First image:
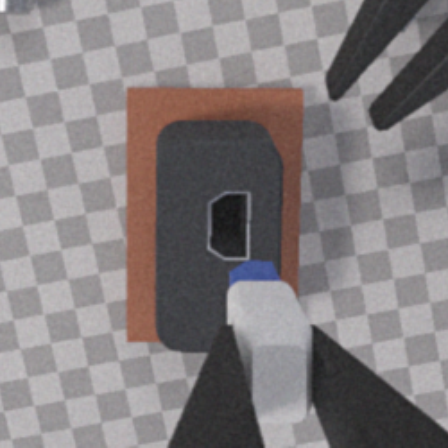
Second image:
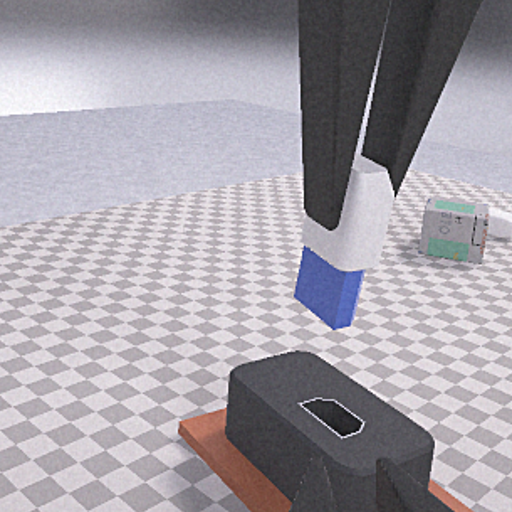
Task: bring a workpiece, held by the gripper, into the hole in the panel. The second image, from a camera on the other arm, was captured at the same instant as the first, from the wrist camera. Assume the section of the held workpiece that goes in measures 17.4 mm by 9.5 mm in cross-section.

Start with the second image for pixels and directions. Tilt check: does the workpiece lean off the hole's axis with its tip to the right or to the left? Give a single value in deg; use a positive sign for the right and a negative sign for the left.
-5

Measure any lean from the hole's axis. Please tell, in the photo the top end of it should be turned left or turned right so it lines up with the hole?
left

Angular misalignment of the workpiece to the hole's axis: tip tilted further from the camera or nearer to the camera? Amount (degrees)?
further, 6°

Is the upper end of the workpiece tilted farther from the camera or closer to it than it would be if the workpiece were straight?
closer
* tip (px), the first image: (250, 298)
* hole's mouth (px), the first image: (228, 226)
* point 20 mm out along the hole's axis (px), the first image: (236, 259)
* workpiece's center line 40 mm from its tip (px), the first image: (277, 376)
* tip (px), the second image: (326, 310)
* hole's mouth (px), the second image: (334, 415)
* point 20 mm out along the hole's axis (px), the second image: (342, 349)
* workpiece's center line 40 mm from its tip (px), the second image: (355, 172)
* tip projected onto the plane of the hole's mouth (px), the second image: (316, 408)
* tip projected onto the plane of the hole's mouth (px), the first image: (237, 245)

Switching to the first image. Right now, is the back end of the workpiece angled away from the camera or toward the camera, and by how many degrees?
Toward the camera, 8 degrees

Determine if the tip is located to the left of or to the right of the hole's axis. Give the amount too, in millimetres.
right, 0.9 mm
